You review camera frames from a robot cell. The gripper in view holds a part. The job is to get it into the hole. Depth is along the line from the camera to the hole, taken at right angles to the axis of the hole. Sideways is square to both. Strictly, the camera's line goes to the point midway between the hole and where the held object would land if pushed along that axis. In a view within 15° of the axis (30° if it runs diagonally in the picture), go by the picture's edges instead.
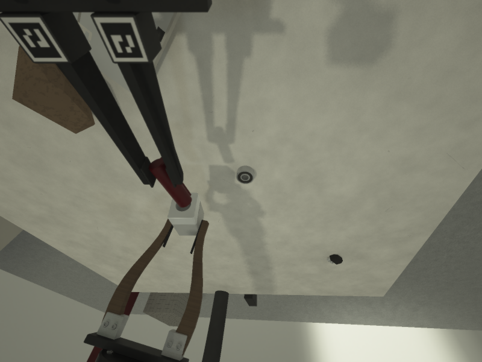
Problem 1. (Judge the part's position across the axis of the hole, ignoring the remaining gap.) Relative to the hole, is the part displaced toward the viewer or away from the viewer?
Toward the viewer

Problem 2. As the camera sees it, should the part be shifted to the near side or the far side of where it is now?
the far side

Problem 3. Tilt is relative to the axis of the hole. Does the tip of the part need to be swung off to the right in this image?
No.

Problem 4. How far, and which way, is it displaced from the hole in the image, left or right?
3 mm right

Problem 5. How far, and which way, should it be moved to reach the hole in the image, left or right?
3 mm left

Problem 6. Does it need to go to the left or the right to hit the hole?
left

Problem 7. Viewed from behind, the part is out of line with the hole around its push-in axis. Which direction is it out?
Clockwise

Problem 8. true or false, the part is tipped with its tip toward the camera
true

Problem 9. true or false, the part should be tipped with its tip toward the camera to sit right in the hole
false

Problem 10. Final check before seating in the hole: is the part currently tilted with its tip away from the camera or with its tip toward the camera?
It is tilted with its tip 14° toward the camera.
